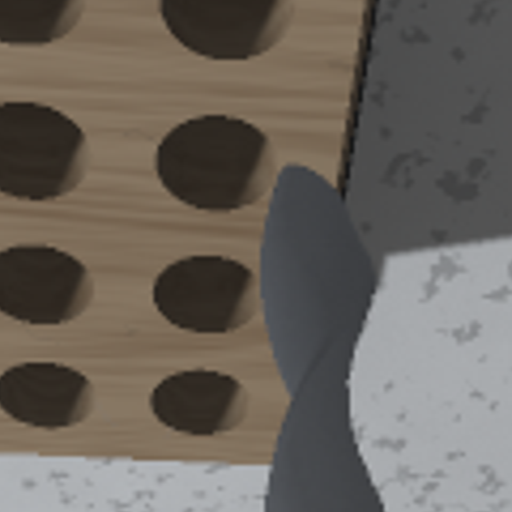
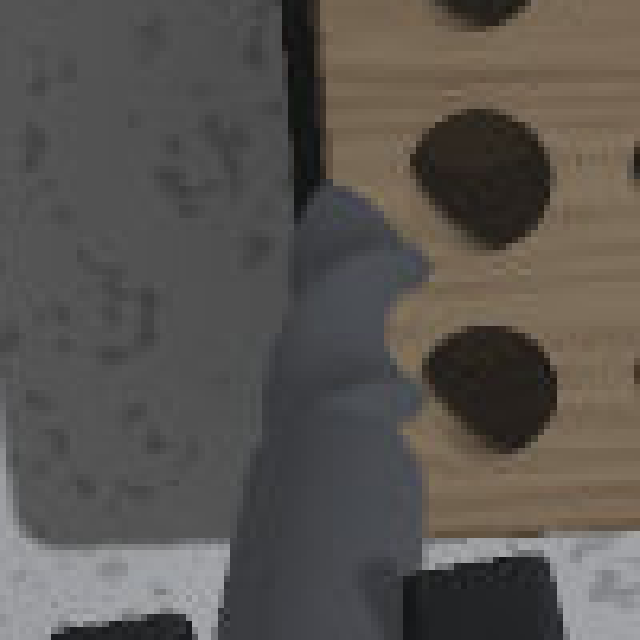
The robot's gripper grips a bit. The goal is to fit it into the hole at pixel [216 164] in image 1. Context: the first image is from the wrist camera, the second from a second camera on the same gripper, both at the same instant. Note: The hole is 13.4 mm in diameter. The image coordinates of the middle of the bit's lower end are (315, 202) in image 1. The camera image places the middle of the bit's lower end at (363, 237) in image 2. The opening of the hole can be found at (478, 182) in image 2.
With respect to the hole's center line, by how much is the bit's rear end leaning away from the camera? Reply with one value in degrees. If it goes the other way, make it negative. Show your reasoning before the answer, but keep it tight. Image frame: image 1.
If it were straight, the bit would be seen about 46° from end-on
It's seen about 46° from end-on
Its rear end leans 46 - 46 = 0°
So: 0
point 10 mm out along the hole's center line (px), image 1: (217, 237)
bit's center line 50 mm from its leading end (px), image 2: (338, 453)
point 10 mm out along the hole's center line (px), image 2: (479, 215)
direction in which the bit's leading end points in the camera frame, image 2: [0.06, -0.45, 0.89]
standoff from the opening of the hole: 6.9 mm
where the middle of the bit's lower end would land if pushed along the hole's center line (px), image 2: (365, 214)
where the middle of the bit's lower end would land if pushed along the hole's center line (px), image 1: (313, 153)
